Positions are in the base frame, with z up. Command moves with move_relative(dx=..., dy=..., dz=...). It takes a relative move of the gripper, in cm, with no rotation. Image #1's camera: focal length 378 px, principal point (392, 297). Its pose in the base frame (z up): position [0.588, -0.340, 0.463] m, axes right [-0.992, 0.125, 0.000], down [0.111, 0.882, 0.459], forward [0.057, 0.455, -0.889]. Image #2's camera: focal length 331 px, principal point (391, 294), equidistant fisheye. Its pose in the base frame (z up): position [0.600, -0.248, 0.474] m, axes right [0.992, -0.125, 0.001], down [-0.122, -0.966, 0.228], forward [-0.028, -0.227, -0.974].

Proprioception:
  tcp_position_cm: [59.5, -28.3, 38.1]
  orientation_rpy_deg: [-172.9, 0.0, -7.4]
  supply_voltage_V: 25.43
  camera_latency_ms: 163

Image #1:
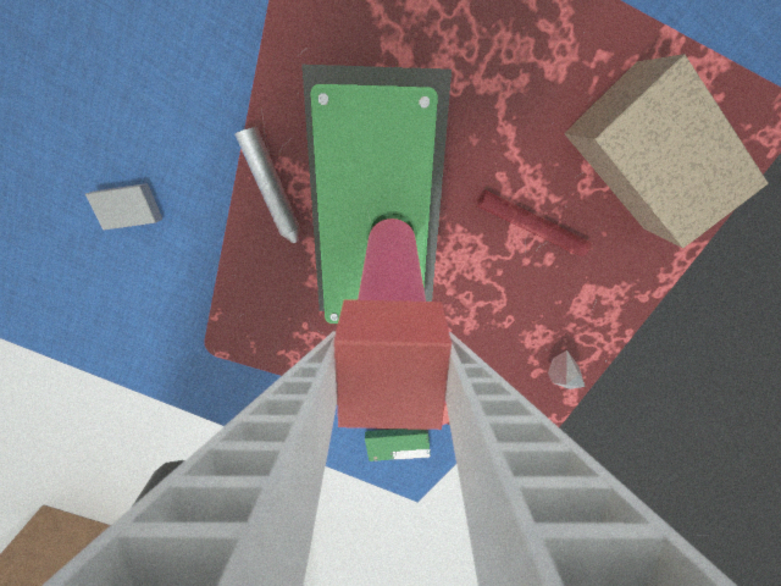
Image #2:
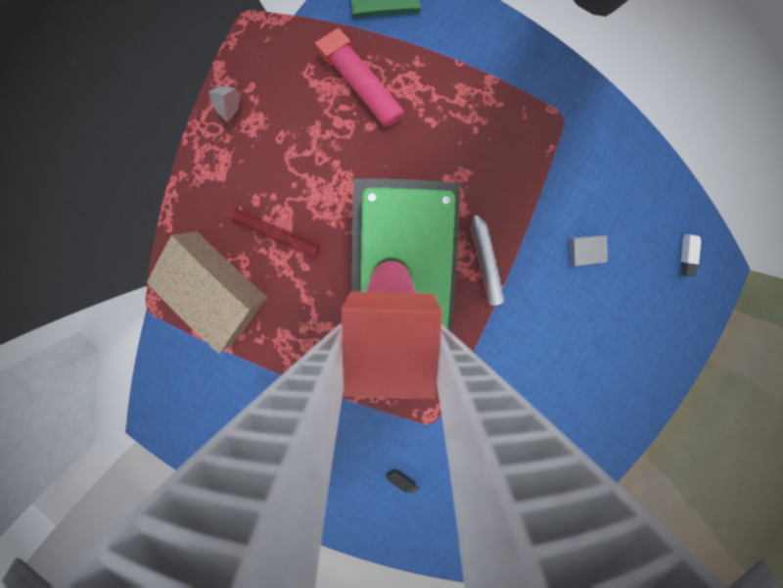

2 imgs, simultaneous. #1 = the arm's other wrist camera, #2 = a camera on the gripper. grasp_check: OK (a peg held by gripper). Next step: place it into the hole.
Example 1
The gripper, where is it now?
[59.5, -28.3, 38.1]
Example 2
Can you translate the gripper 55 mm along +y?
move_relative(dx=0.0, dy=5.5, dz=0.0)
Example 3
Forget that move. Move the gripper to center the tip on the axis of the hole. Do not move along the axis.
move_relative(dx=0.0, dy=0.0, dz=0.0)
